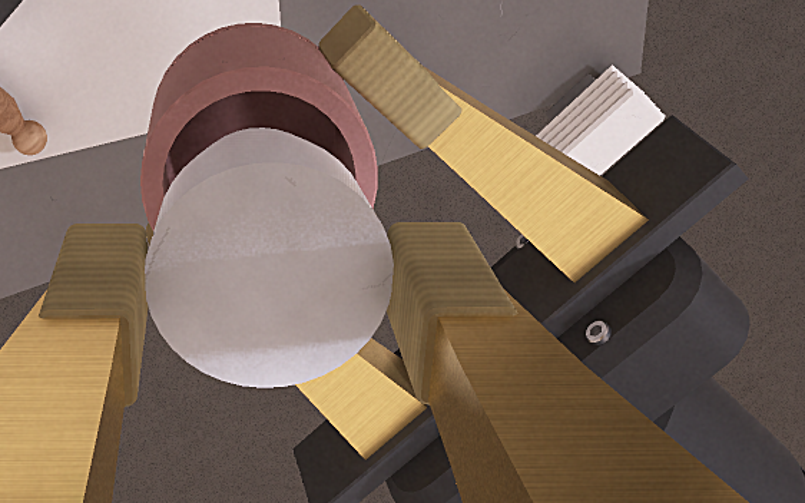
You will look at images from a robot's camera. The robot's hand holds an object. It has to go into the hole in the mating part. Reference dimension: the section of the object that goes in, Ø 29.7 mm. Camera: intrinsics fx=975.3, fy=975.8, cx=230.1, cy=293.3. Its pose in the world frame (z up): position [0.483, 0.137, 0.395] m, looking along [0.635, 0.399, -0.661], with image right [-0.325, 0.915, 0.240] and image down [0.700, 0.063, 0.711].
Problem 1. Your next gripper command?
It's lined up and straight, so guide it straight in.
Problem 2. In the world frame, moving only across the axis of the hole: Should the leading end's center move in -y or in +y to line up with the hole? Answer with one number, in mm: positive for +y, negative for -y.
0
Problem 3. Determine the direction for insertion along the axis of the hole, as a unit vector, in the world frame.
[0.26, 0.31, -0.91]
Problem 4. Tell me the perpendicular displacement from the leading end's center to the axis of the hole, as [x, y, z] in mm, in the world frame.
[-0.1, 0.3, 0.1]
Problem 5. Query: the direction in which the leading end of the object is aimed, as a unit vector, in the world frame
[0.26, 0.31, -0.91]
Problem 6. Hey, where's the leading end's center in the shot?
[258, 199]
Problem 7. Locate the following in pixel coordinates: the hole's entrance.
[259, 185]
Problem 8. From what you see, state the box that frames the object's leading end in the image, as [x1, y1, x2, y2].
[185, 128, 331, 265]
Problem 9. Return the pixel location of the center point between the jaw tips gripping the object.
[266, 264]
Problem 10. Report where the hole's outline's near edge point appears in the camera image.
[247, 91]
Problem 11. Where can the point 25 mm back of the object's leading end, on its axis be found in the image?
[267, 269]
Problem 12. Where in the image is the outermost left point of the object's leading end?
[186, 208]
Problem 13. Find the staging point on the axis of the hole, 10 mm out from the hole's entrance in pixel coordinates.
[262, 209]
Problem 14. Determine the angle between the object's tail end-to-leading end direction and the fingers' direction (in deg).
0°
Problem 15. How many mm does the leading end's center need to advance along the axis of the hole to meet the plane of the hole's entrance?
6 mm
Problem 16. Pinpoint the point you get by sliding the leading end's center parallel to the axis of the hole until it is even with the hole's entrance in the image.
[257, 186]
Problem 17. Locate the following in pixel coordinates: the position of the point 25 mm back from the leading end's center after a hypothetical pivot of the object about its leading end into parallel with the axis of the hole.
[267, 269]
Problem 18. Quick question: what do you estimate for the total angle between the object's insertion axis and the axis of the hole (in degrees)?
0°
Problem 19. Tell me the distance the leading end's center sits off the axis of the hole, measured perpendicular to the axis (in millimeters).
0 mm
